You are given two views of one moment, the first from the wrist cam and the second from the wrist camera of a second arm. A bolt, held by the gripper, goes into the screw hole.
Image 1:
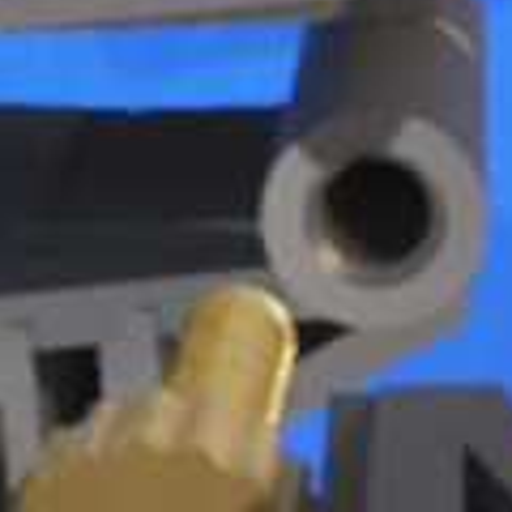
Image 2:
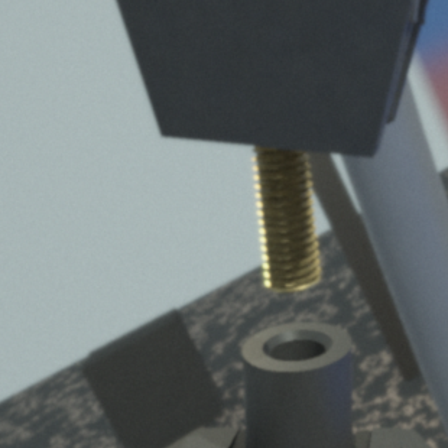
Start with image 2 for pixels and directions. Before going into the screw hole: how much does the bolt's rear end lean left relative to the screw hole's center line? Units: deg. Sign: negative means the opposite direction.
+4
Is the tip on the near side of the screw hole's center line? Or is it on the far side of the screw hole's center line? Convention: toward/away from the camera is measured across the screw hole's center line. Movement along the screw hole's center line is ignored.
Near side
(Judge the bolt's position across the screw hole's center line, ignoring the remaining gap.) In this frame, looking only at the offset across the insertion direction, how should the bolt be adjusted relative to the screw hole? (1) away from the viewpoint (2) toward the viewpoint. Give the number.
1
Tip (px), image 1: x=237, y=338
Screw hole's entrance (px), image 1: x=374, y=219
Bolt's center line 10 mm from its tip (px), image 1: x=199, y=459
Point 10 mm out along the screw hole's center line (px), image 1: x=361, y=331
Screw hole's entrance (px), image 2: x=297, y=344
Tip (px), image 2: x=293, y=282
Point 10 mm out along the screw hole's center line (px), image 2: x=295, y=247
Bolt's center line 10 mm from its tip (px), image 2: x=283, y=174
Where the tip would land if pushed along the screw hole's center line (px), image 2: x=296, y=372
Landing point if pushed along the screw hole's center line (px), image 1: x=259, y=243
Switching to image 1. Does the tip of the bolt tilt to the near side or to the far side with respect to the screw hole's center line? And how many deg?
4° to the far side
